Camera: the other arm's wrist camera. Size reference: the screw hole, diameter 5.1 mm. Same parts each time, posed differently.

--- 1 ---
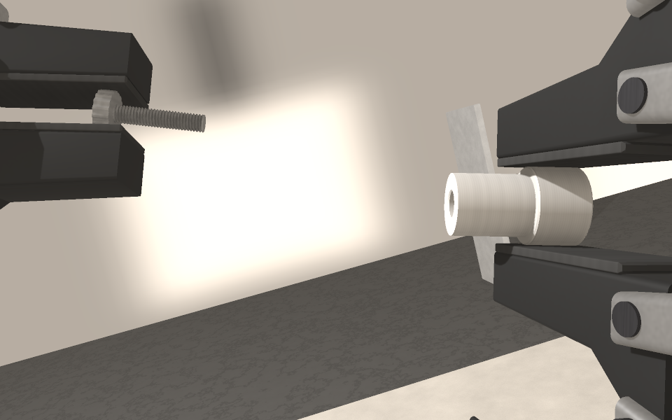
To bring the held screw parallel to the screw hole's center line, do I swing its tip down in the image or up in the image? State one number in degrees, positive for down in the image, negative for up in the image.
-5

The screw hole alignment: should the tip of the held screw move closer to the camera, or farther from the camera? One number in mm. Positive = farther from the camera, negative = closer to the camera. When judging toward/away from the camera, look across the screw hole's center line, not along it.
-15.3

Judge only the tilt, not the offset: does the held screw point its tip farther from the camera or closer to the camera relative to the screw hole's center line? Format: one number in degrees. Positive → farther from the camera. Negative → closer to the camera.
+3

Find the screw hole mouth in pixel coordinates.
[450, 204]

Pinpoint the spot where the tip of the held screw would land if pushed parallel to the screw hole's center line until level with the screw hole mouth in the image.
[438, 128]

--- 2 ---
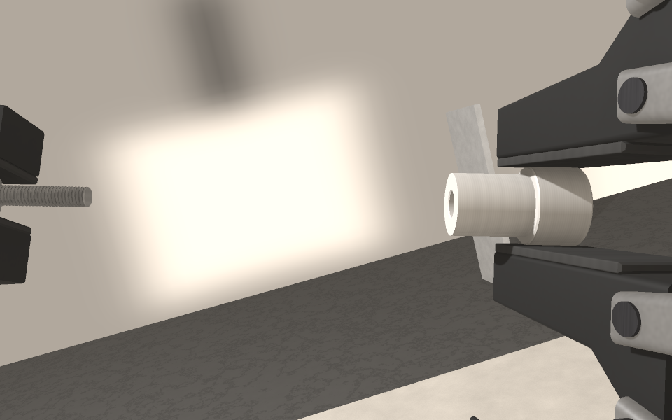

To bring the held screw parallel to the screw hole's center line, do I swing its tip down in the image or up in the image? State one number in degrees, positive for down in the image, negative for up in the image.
0

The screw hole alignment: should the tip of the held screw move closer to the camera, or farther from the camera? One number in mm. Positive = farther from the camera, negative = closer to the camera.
0.0

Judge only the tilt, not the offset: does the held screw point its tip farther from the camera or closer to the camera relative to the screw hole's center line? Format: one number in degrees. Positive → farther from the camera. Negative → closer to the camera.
0

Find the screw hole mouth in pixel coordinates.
[450, 204]

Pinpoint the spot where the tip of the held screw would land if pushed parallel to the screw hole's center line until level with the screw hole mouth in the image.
[450, 204]

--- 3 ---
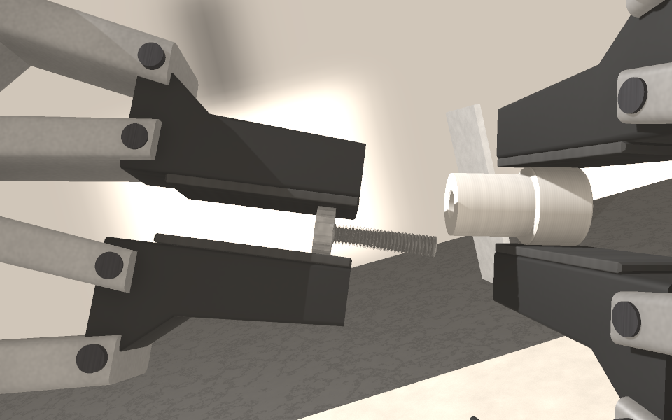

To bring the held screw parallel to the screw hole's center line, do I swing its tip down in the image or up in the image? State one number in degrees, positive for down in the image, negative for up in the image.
-6

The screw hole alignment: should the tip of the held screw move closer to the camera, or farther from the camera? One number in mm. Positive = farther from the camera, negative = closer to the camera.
+5.6

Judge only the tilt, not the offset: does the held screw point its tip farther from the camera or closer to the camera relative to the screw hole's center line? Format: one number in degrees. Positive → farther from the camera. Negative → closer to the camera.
-2

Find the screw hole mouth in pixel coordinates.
[450, 204]

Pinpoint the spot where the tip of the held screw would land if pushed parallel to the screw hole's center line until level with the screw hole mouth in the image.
[457, 247]

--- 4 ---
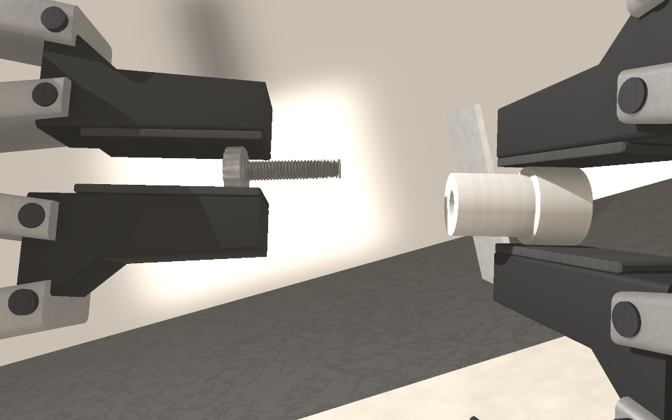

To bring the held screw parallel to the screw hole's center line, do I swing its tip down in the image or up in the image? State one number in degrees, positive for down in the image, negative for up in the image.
+2

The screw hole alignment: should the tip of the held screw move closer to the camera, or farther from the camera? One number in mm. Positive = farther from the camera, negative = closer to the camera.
-1.5

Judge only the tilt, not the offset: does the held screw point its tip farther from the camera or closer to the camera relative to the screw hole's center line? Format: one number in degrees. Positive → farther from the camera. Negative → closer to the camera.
-4

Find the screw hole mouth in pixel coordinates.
[450, 204]

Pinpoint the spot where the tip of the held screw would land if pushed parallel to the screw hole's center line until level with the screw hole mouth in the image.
[450, 171]

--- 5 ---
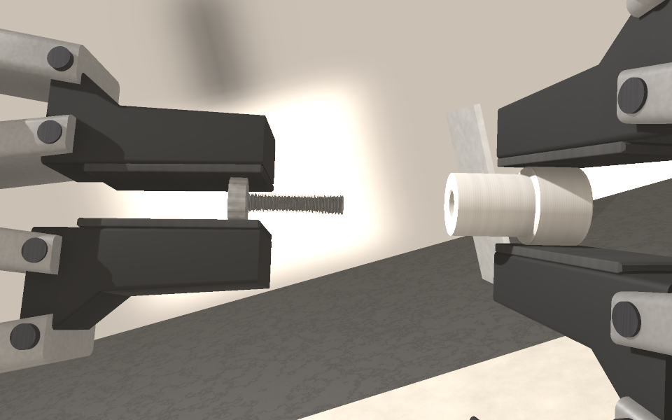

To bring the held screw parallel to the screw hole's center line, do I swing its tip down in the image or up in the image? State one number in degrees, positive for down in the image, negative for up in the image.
-1

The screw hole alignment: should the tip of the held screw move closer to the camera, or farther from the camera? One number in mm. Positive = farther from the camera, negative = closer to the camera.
-3.1

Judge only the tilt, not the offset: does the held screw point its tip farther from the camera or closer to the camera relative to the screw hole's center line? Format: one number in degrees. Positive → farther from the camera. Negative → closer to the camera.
+4

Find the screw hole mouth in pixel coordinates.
[450, 204]

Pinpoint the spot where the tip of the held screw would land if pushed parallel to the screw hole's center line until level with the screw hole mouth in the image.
[447, 207]

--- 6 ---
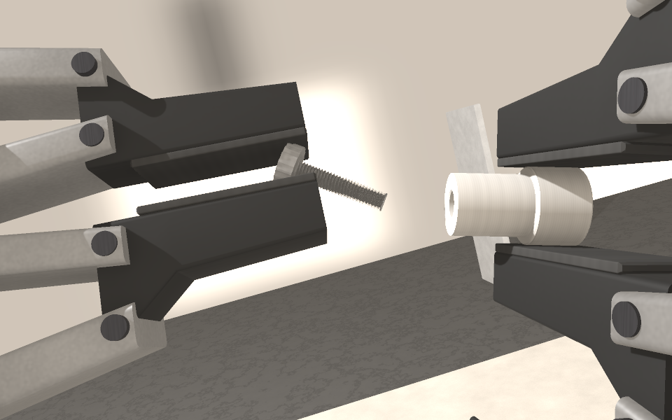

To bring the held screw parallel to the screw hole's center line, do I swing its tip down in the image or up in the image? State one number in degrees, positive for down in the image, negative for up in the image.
-19

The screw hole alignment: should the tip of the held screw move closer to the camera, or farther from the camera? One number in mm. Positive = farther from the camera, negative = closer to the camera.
-4.2

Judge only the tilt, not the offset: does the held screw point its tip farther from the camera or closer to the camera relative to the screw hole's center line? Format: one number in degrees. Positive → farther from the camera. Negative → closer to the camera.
-5

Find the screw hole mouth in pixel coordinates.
[450, 204]

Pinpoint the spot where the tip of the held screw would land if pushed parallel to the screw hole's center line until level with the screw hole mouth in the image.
[446, 203]

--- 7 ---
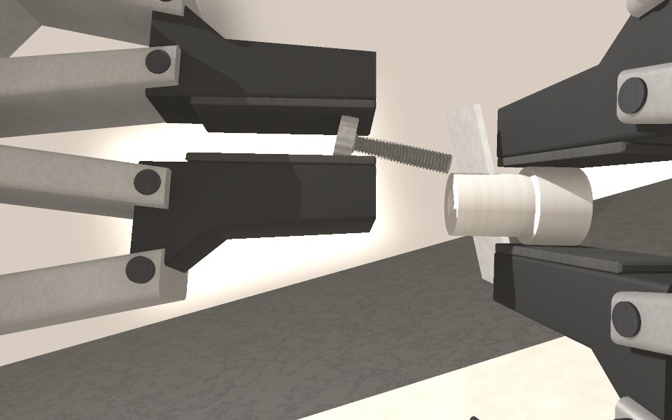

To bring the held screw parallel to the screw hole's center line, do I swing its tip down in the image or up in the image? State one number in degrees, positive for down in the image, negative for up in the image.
-12

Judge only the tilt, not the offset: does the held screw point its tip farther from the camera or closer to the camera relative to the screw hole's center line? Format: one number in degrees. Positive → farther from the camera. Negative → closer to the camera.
-2

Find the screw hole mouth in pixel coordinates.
[450, 204]

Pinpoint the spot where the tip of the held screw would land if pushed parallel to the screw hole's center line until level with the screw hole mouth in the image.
[452, 164]
